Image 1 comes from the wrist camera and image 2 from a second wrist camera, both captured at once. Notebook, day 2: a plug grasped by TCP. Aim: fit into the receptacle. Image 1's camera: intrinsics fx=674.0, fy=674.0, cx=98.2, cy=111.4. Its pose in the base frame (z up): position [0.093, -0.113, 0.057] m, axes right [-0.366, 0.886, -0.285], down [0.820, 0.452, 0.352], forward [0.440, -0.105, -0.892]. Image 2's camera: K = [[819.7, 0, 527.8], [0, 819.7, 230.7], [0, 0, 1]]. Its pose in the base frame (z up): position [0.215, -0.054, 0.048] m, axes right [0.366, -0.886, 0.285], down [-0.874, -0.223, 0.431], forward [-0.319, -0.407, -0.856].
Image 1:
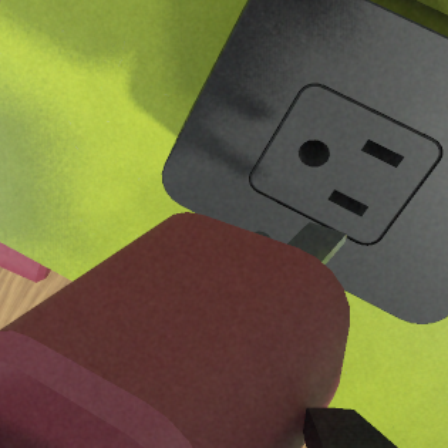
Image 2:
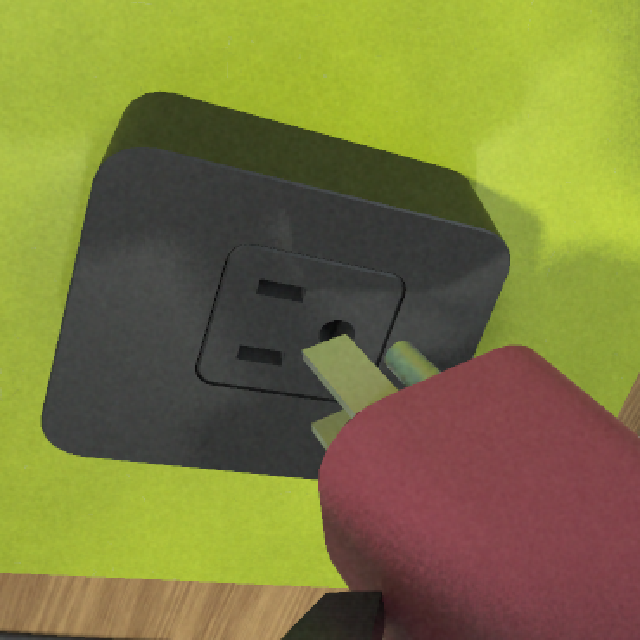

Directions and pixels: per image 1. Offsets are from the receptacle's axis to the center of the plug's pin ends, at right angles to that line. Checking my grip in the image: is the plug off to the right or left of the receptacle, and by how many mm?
Left, 8.6 mm

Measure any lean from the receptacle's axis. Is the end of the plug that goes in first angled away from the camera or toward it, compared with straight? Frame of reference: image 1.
away

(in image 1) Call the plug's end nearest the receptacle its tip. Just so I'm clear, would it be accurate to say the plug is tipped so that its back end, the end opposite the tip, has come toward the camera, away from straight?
Yes

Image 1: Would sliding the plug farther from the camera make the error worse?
Yes

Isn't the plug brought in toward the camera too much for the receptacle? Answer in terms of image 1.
No

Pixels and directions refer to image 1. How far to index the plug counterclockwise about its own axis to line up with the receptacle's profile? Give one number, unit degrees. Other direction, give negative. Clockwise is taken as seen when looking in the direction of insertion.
-22

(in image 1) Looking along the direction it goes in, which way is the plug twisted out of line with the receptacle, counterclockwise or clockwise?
It's twisted 22° counterclockwise out of line.

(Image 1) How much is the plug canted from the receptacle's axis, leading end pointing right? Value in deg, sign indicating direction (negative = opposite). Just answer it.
20

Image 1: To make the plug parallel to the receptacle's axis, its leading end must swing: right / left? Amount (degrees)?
Left, 20 degrees
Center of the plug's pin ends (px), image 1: (294, 253)
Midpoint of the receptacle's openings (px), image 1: (341, 167)
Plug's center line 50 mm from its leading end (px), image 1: (130, 419)
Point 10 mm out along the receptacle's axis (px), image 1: (343, 189)
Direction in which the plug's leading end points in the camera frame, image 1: [0.61, -0.24, 0.76]
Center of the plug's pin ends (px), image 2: (361, 368)
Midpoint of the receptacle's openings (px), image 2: (302, 329)
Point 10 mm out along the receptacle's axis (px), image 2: (305, 363)
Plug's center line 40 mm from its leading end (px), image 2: (535, 560)
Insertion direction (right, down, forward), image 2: [-0.28, -0.43, 0.86]
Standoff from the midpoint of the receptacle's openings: 0.0235 m
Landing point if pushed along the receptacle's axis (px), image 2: (345, 286)
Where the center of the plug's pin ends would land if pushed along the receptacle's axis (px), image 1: (297, 192)
